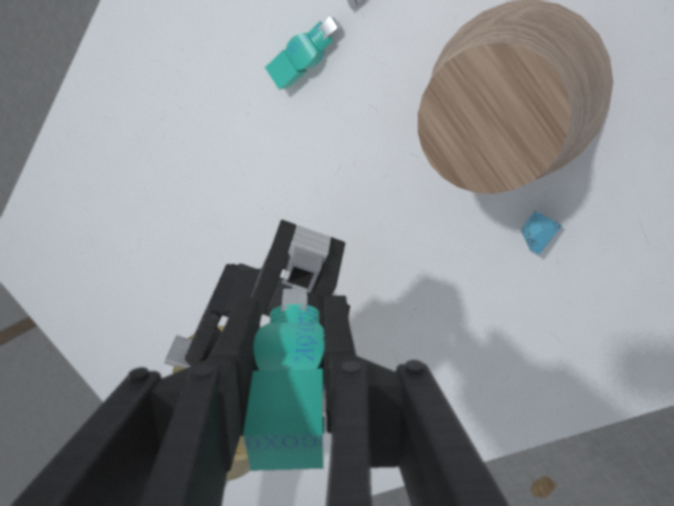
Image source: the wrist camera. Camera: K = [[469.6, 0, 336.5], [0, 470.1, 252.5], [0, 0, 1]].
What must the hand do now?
Swing the held part's tail end 6° left and 2° away from the camera, pivoting on its tip. Twist it 21° clockwise, as seen from its tail end. Then slide it straight in.
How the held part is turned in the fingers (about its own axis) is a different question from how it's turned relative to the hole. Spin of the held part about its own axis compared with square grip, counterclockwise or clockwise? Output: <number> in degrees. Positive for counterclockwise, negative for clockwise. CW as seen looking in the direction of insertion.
0
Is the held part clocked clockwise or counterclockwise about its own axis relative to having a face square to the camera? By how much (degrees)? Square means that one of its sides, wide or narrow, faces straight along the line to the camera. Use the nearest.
counterclockwise, 6°
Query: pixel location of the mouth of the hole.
(300, 277)
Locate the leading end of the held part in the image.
(295, 297)
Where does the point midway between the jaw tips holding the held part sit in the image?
(293, 331)
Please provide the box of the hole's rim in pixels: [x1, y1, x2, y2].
[286, 265, 314, 289]
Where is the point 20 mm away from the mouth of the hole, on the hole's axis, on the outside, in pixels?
(292, 311)
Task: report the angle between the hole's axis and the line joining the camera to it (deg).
39°
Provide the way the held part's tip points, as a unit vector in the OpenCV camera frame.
[-0.03, -0.56, 0.83]
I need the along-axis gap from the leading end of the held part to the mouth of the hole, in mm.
11.9 mm
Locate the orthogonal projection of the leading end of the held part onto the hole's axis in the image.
(295, 297)
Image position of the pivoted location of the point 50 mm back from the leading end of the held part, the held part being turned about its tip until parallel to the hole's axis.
(268, 410)
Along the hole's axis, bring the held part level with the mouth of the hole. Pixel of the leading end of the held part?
(300, 277)
